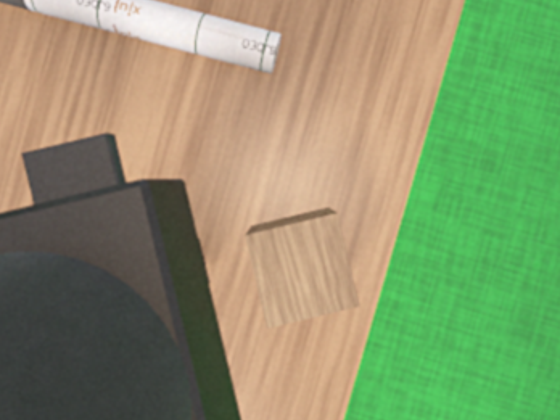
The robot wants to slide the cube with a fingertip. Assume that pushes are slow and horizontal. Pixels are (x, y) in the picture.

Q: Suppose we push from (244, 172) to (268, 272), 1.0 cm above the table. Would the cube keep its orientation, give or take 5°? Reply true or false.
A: false
